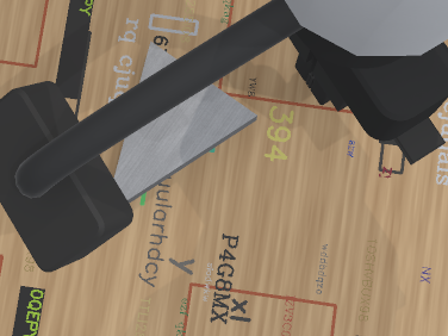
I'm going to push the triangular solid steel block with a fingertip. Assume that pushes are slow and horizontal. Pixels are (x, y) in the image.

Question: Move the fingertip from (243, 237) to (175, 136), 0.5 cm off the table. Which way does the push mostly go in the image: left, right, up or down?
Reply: up

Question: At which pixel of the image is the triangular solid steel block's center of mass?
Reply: (171, 125)

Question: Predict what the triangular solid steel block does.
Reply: It slides along with almost no turn.
